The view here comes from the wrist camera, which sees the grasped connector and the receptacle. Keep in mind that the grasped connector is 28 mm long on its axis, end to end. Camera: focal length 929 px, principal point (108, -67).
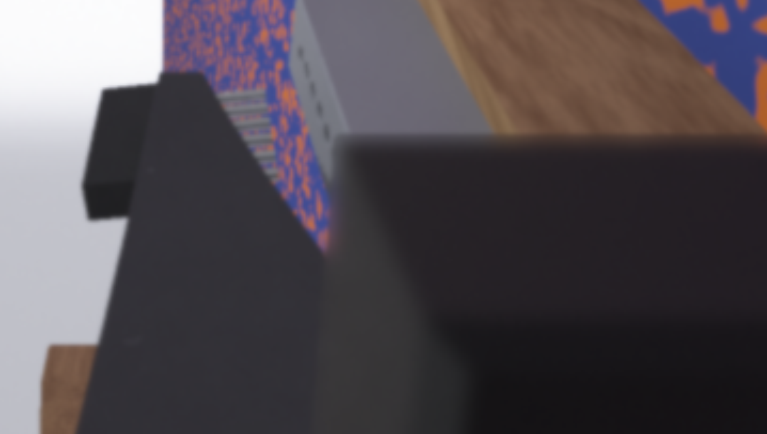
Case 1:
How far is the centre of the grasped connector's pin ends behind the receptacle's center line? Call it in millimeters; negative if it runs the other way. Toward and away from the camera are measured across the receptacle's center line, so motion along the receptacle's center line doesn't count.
+7
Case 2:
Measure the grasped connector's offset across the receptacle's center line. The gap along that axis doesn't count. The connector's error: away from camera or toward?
Away from the camera.
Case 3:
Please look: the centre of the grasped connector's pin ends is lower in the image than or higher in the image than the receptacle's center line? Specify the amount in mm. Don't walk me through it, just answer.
4 mm lower
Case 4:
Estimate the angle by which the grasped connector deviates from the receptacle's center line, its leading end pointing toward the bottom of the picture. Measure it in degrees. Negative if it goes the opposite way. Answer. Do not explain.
-6
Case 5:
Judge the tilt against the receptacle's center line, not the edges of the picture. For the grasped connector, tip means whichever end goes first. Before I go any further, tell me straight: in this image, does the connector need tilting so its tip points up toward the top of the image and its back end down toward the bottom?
No
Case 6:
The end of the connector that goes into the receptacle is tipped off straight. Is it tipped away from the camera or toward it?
toward
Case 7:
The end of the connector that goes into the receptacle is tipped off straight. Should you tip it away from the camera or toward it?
away
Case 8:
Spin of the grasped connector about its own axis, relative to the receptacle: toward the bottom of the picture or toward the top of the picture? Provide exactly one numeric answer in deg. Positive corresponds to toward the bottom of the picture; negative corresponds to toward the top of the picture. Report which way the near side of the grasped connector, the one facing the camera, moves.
-10
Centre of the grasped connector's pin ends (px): (271, 130)
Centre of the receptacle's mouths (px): (315, 101)
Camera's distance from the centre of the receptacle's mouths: 14.7 cm
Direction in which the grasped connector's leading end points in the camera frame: [0.98, -0.13, -0.13]
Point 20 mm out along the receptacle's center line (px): (184, 101)
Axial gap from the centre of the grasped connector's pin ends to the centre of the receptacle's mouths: 6 mm
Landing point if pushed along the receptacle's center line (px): (307, 130)
